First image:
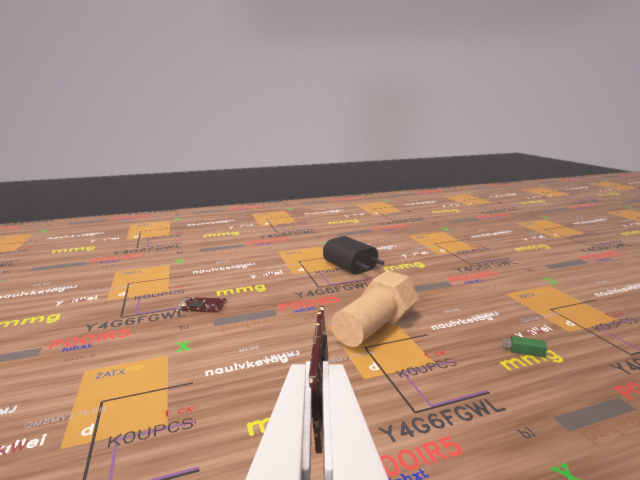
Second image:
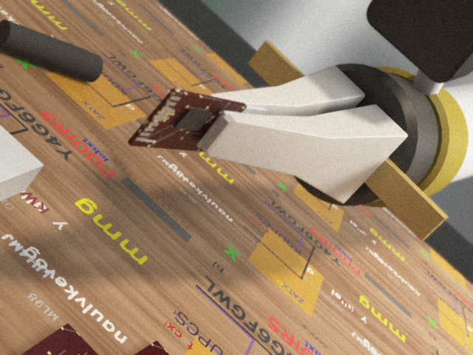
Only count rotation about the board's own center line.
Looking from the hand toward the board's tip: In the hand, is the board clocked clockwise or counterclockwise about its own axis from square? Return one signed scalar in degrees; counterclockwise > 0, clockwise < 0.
+4
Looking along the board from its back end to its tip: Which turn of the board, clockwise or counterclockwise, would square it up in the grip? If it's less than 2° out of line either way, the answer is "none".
clockwise
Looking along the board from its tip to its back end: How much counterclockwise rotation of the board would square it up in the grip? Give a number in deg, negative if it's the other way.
+4
